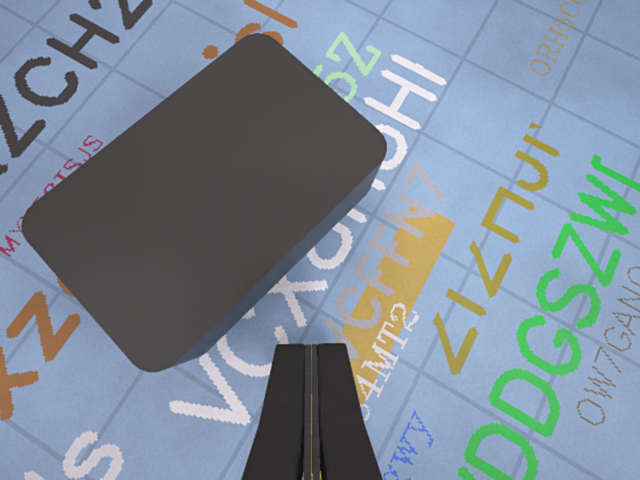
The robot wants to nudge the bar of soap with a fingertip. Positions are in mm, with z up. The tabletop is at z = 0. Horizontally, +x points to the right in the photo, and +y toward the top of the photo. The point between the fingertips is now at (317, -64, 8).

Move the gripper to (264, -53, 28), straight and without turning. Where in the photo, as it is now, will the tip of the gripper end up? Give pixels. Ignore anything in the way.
(92, 326)

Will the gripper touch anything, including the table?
Yes.

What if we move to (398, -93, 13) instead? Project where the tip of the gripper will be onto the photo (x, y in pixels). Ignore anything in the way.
(609, 476)

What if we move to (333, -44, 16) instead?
(366, 290)
